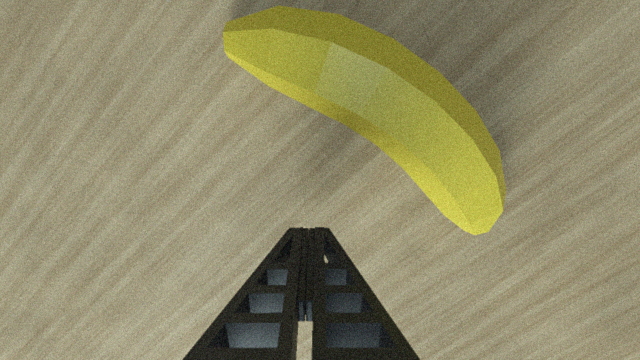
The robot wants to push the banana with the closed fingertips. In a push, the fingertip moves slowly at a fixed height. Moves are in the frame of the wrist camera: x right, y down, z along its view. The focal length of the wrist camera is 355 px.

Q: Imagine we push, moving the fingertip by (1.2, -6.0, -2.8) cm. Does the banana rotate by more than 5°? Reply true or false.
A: true

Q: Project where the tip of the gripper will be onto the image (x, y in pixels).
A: (346, 46)

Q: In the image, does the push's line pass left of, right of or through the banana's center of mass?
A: Left of it
